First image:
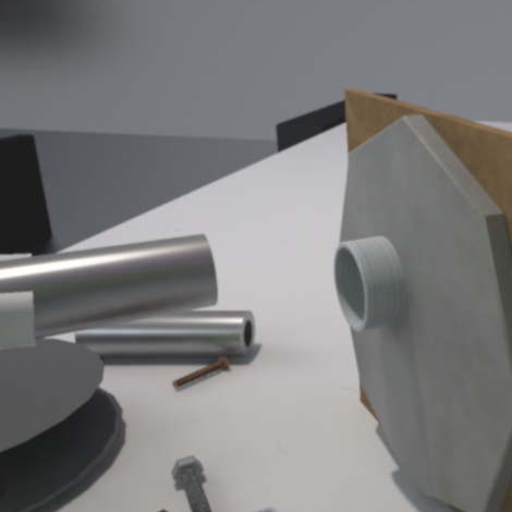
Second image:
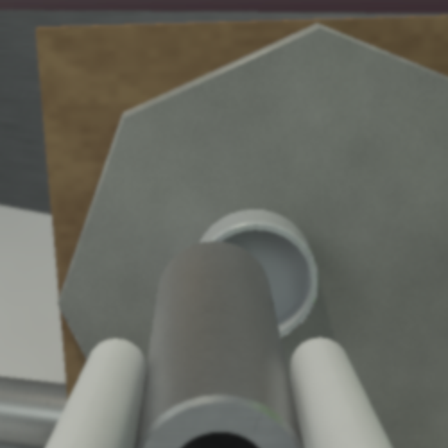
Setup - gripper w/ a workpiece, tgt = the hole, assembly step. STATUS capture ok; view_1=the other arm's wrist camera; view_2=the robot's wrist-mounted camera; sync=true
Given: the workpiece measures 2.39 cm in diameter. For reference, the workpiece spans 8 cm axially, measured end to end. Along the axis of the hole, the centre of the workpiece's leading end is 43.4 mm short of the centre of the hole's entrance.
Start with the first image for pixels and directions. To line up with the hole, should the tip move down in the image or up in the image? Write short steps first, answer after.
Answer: Tip at [208, 269], hole at [349, 287]
Gap along the axis ≈ 43.4 mm
Pushed straight in, it lands at [337, 248]
Its miss has a component of 40.2 px up in the image
Scale that way ≈ 2.8 px/mm
Offset = 40.2 / 2.8 = 14.4 mm
Answer: down

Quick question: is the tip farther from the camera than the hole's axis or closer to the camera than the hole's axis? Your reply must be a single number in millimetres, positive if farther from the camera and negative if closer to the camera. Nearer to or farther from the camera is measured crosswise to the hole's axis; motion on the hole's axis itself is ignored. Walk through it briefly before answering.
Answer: The first image: tip at [208, 269], hole at [349, 287]
The second image: tip at [214, 296], hole at [255, 284]
Let g be the gap along the axis, d the offset away from the first image's camera, and s the offset downward in the first image
s ≈ -14.3 mm
In the first image it looks 42.8 mm out along the axis: 0.95 g + 0.31 d + 0.01 s = 42.8
In the second image it looks -8.9 mm across the axis (right is positive): -0.97 d + 0.24 s = -8.9
Solving: g = 43.4 mm, d = 5.6 mm
Answer: +5.6
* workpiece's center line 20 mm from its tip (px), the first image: [140, 280]
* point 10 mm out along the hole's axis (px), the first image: [321, 292]
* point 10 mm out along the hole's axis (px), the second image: [257, 296]
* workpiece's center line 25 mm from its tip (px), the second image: [215, 337]
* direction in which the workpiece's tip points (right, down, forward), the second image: [0.00, -0.36, 0.93]
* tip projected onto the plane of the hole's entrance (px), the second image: [213, 242]
